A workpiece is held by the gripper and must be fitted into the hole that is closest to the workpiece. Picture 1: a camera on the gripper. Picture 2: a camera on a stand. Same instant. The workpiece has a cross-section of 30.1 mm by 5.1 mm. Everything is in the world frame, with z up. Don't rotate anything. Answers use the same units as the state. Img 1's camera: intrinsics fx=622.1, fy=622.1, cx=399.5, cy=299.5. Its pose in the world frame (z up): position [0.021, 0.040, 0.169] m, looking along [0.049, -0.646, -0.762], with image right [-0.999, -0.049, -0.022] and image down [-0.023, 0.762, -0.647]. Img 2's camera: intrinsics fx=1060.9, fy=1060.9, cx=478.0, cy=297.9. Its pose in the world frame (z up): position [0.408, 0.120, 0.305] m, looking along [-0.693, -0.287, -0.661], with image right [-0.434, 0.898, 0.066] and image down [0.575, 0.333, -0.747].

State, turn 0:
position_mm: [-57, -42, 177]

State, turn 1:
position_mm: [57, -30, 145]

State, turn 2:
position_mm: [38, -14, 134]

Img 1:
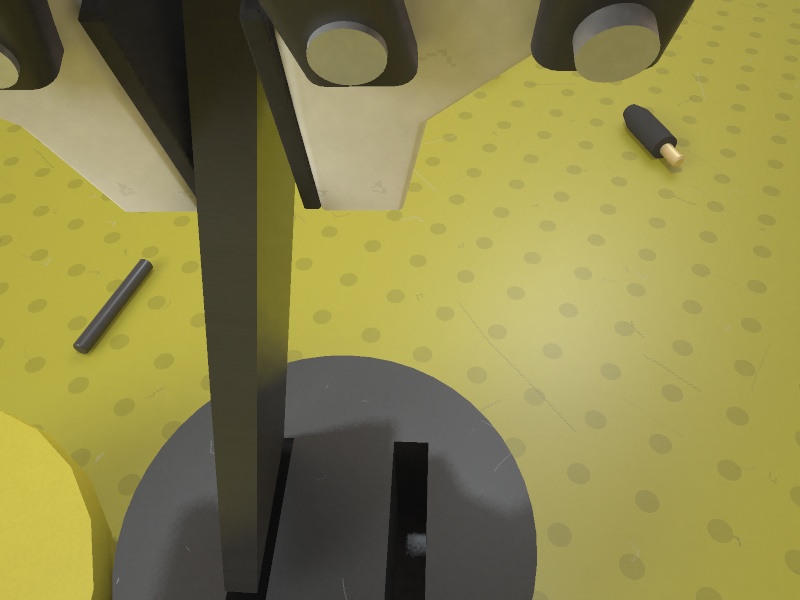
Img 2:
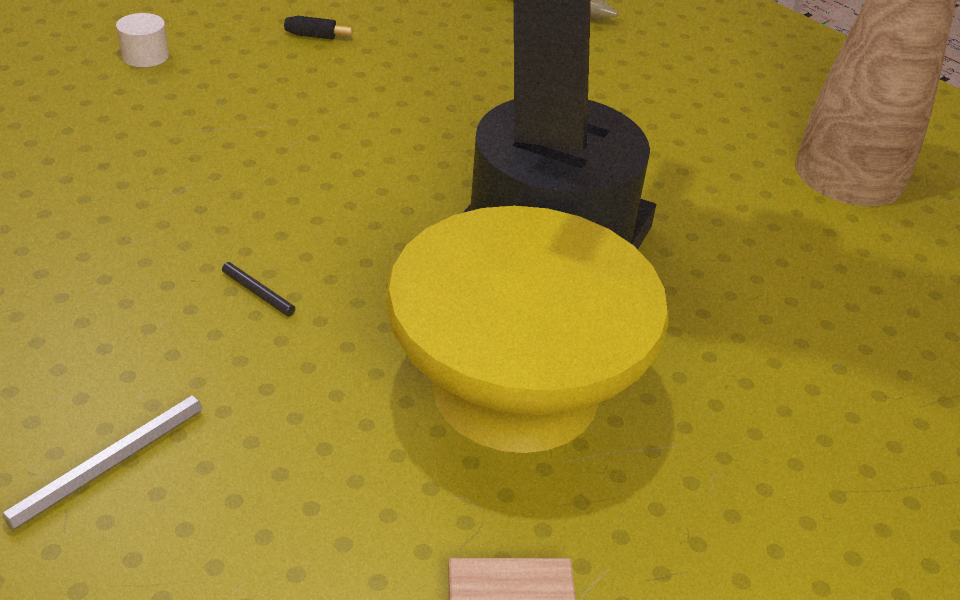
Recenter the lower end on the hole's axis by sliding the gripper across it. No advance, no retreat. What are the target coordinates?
[38, -14, 134]
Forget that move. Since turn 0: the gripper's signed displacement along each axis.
[95, 28, -43]
